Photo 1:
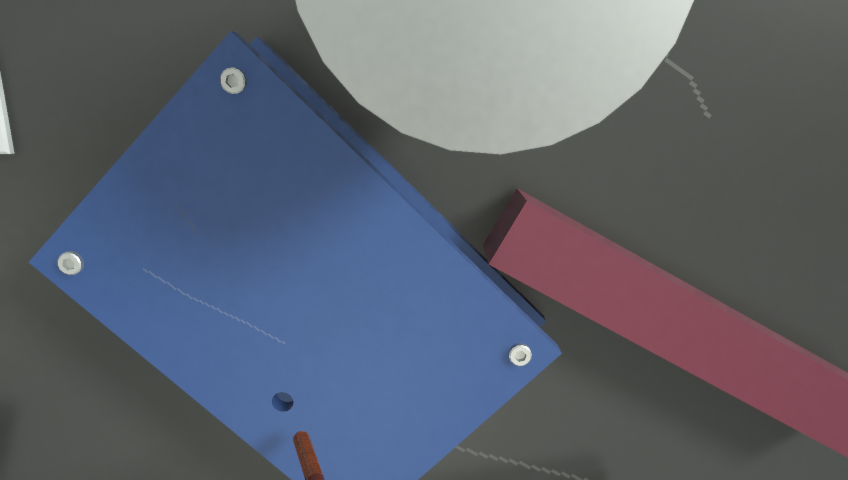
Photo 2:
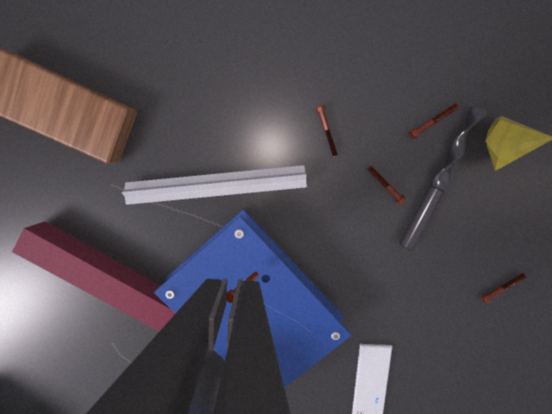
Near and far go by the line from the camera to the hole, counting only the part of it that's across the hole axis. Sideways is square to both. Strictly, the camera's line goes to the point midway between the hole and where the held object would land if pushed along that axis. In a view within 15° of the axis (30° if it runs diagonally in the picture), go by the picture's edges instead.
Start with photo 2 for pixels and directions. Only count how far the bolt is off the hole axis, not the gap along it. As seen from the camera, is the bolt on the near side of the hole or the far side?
near
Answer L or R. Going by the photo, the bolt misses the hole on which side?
L
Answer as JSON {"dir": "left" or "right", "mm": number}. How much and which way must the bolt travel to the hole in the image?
{"dir": "right", "mm": 4.4}
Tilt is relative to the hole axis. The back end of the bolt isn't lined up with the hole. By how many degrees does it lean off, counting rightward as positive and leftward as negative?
-21°
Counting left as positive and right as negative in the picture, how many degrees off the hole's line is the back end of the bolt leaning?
21°
